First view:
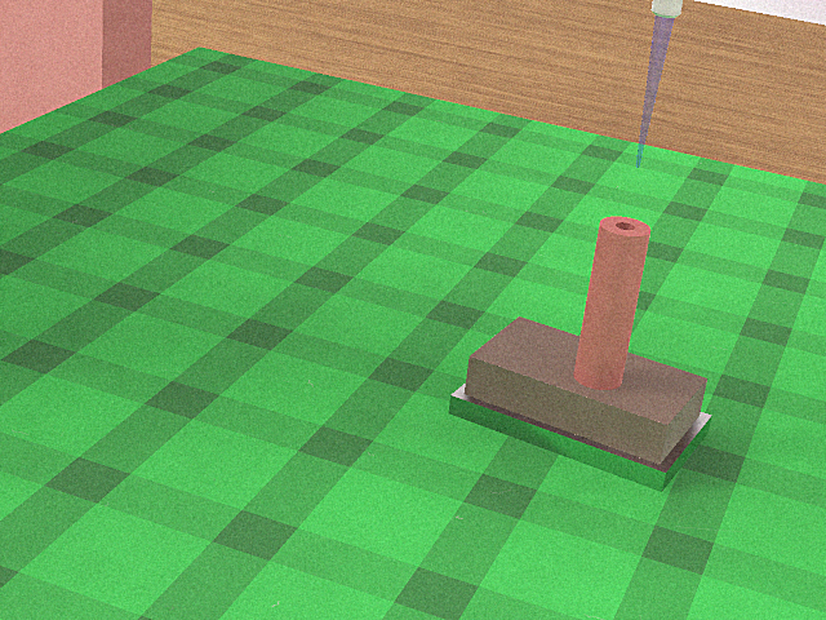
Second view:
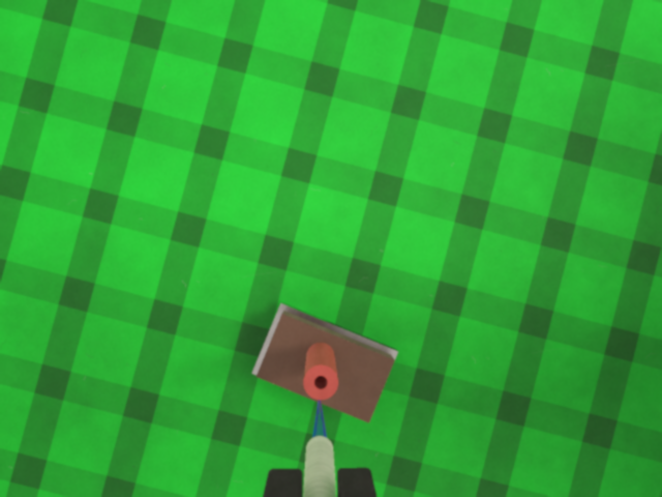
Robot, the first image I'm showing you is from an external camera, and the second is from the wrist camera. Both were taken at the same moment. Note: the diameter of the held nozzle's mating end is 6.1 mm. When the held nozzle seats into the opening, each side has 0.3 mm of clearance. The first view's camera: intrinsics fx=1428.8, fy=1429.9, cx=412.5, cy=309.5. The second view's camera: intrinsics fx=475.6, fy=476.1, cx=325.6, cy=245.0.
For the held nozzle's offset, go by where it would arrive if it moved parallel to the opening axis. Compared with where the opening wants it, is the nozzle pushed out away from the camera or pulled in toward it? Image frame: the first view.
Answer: Pushed out
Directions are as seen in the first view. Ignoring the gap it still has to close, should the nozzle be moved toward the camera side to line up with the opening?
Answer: Yes
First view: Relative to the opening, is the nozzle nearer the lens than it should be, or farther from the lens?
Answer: Farther
